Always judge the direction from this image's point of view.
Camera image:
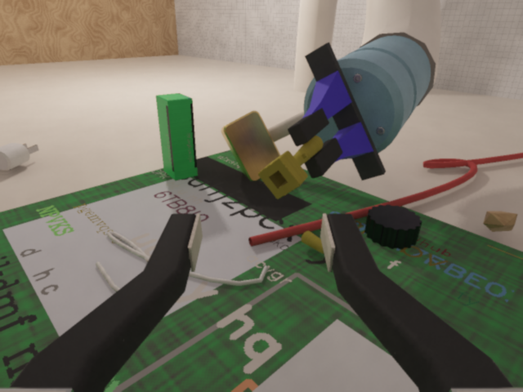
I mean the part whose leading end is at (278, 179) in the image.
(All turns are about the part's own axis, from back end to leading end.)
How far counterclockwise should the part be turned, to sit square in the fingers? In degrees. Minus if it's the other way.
-12
